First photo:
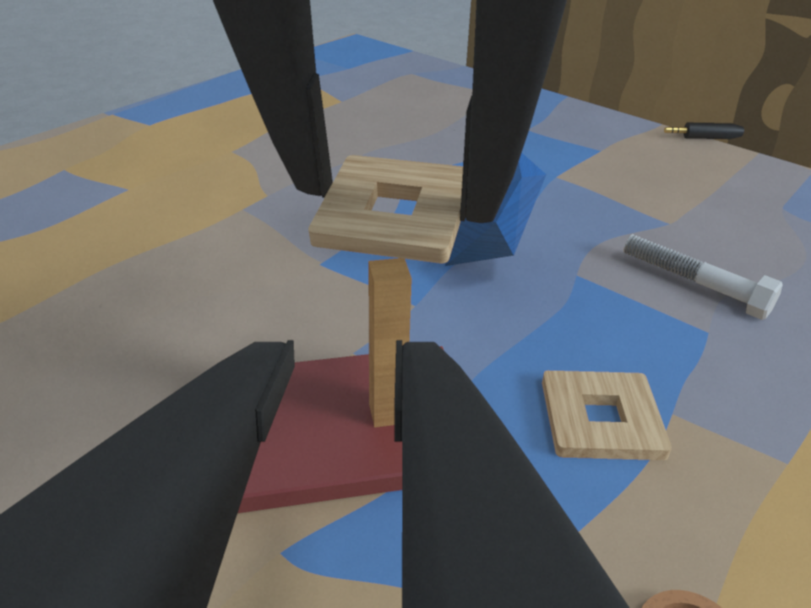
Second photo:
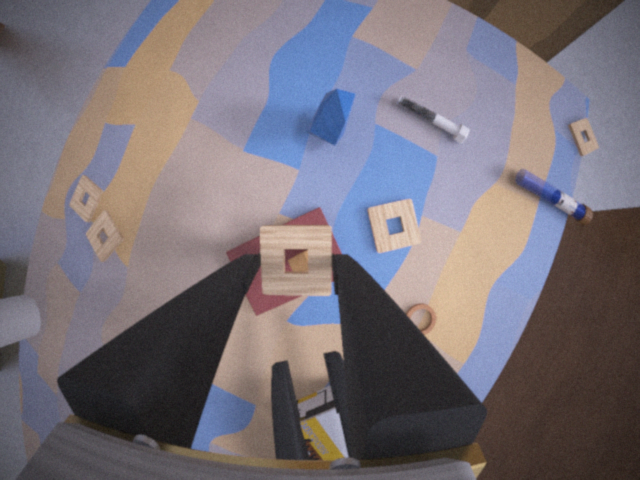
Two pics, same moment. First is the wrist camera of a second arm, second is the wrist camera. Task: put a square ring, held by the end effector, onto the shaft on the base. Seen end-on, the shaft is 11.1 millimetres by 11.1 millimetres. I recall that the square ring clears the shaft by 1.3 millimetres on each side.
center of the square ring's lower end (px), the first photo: [394, 213]
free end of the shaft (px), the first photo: [389, 269]
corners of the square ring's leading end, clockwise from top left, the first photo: [349, 169], [472, 182], [447, 265], [308, 246]
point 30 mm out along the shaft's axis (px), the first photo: [391, 177]
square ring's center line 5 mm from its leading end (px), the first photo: [393, 198]
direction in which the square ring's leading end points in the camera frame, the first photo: [0.04, 0.72, 0.69]
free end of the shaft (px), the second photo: [299, 264]
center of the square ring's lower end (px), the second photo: [296, 259]
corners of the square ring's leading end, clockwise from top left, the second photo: [262, 225], [331, 224], [331, 293], [264, 291]
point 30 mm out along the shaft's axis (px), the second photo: [294, 270]
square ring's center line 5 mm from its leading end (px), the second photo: [295, 261]
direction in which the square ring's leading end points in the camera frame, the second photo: [0.06, -0.14, 0.99]
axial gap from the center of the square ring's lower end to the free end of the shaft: 17 mm
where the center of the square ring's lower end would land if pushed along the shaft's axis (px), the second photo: [299, 257]
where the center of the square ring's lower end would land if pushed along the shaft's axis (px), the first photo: [393, 261]
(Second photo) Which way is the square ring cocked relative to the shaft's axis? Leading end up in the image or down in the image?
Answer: up
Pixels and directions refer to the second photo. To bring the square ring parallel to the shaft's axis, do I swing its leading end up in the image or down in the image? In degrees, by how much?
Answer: 7 degrees down
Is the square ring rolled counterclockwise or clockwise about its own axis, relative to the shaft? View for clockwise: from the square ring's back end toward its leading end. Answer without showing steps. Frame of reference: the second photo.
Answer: clockwise
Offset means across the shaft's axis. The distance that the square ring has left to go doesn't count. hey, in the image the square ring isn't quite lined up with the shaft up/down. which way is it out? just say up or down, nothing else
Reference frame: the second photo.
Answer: up
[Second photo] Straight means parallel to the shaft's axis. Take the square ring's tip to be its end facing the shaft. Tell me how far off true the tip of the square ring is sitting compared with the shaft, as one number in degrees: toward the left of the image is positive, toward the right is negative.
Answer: -2°
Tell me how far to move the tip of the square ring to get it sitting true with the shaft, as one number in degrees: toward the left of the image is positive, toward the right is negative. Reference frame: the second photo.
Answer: 2°
